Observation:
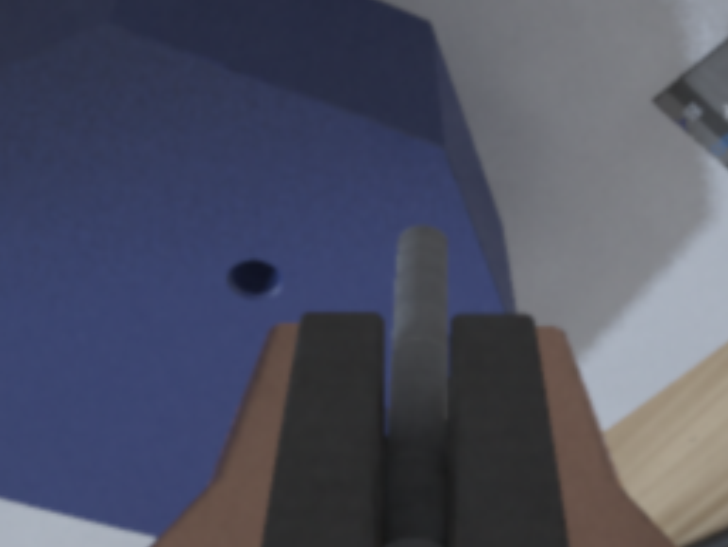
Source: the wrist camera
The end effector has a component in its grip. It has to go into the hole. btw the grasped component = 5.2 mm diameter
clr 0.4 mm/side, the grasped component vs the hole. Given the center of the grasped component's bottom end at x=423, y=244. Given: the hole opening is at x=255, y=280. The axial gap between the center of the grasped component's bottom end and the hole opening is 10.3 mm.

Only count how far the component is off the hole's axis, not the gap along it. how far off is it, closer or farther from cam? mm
closer, 16 mm

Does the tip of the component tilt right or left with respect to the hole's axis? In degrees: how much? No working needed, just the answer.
right, 4°

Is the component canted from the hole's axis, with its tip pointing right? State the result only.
yes
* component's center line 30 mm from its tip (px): x=415, y=485
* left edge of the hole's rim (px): x=231, y=280
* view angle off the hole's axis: 45°
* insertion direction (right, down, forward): [-0.07, -0.75, 0.66]
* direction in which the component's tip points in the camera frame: [0.01, -0.74, 0.67]
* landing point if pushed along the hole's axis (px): x=418, y=181
